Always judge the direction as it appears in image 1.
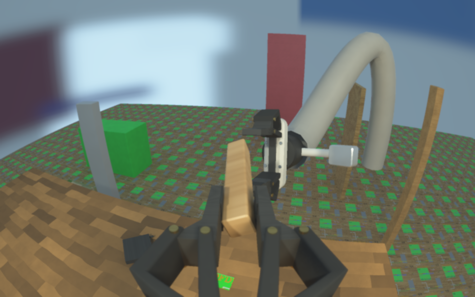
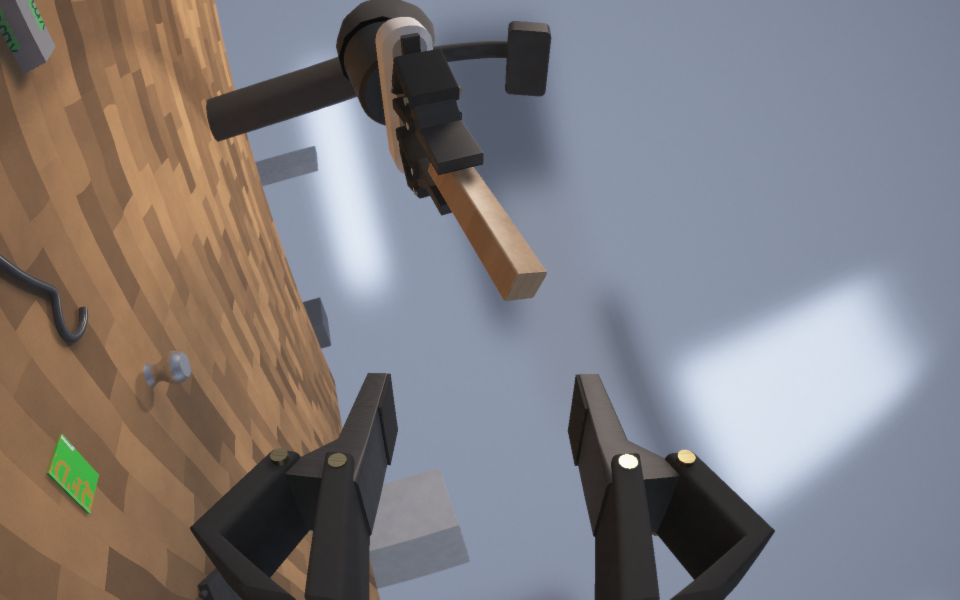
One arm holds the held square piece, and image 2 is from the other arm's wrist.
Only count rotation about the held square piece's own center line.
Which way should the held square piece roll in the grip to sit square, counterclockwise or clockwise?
clockwise
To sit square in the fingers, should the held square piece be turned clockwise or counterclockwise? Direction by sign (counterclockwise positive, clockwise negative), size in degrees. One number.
-20
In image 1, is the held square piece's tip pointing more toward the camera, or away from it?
away
